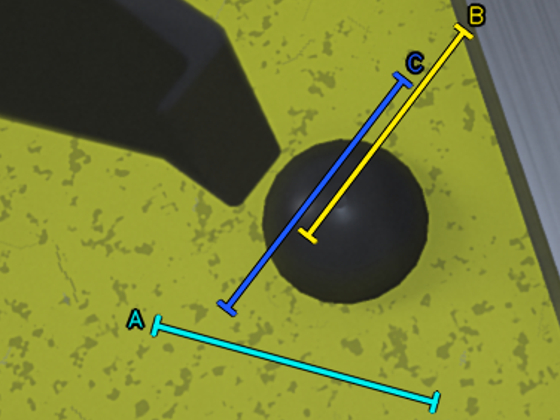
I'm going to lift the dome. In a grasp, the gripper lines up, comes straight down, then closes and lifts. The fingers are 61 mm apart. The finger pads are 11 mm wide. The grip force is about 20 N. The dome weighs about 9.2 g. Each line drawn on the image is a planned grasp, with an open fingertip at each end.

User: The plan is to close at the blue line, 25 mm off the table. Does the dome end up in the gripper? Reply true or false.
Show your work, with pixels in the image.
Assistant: Open fingertips: (226, 308) and (402, 79)
Way in: clear.
Between the pads: nothing. They close 6 mm short of it.
Answer: false
